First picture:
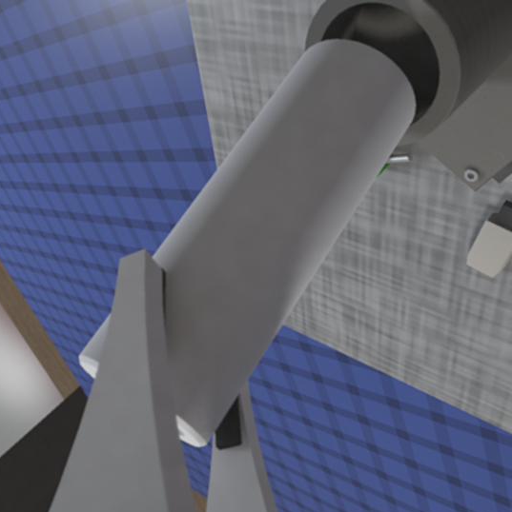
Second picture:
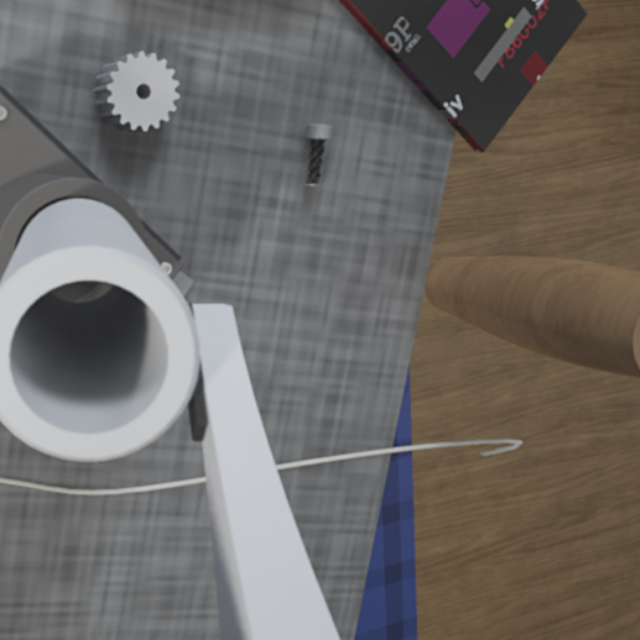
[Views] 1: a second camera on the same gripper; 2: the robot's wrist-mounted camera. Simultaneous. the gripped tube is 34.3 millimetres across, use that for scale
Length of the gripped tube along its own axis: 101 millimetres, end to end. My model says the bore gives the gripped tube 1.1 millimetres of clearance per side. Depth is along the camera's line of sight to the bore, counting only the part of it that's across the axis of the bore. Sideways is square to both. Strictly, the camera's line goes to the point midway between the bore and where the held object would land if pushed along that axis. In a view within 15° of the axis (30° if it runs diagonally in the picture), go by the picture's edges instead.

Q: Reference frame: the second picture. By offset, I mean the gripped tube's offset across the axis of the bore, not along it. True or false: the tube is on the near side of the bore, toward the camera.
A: True

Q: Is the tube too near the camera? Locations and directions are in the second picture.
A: Yes

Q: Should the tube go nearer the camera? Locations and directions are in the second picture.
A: No

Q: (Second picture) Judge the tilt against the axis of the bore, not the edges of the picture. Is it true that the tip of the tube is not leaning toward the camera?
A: Yes

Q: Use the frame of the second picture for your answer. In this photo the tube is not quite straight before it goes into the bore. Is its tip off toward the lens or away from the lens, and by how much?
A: Away from the lens, 14.0°

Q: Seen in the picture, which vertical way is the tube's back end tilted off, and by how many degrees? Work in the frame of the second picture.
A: Down, 7.4°

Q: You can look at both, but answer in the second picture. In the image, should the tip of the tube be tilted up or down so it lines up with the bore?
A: down
